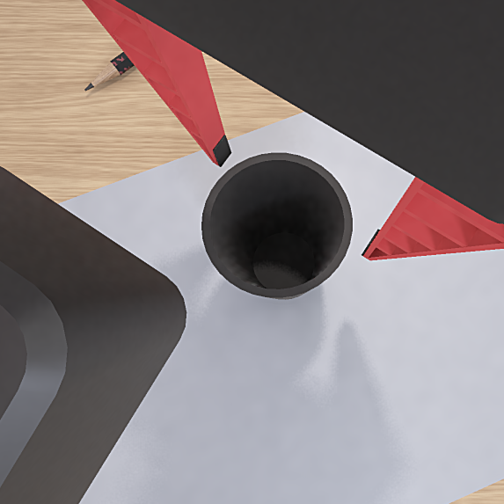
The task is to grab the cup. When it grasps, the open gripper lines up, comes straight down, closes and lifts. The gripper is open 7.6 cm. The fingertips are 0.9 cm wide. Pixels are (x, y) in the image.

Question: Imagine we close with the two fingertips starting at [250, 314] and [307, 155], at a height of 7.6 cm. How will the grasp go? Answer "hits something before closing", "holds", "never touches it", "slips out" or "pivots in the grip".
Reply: holds
